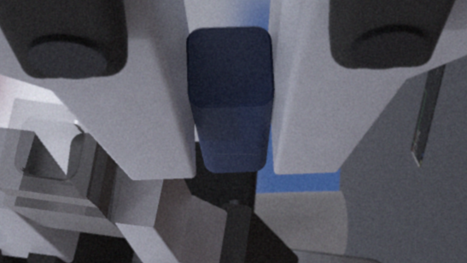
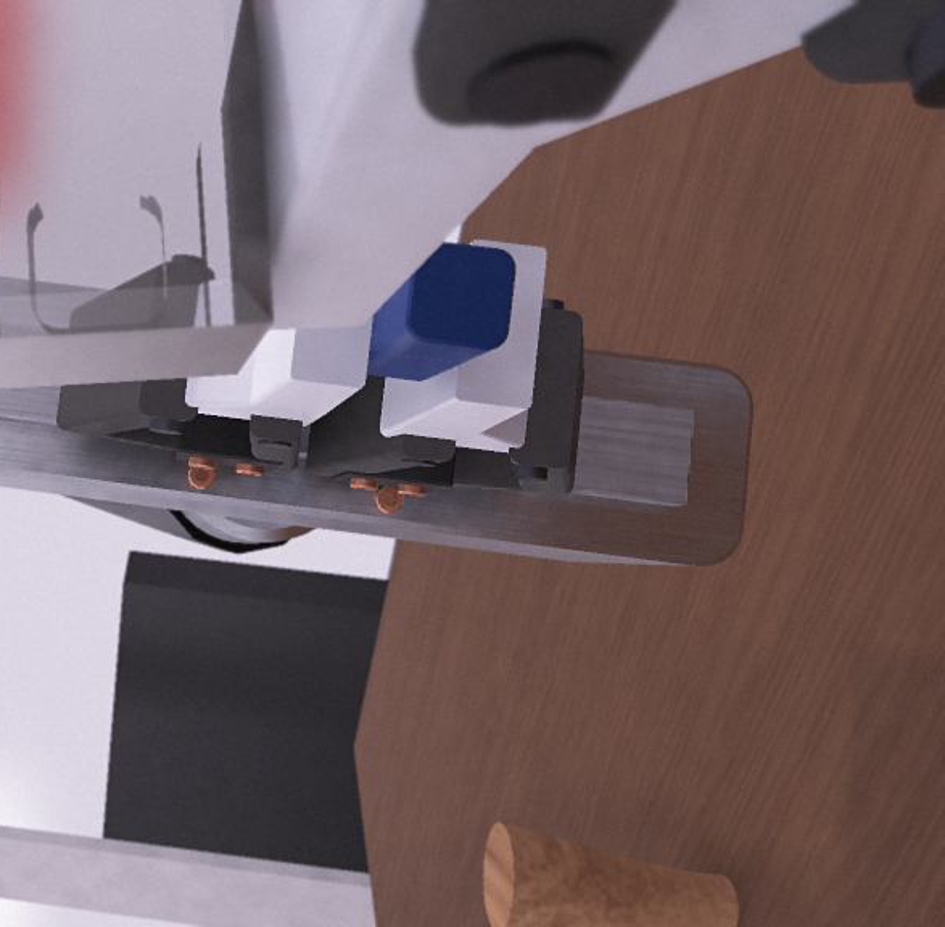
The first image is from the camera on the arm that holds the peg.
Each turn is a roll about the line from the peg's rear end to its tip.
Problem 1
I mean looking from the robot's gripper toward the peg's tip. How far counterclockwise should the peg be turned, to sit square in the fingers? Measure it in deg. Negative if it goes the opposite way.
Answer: 0
